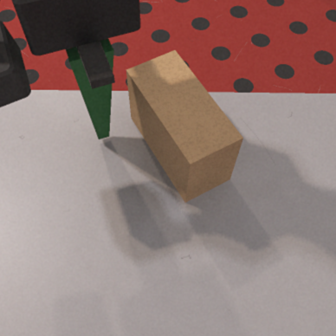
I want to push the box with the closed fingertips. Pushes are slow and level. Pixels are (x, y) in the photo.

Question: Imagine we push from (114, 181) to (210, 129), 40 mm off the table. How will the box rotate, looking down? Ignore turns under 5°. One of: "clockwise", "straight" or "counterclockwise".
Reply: counterclockwise

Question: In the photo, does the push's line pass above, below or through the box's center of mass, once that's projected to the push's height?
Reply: Below it

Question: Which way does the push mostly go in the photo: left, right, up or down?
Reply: right
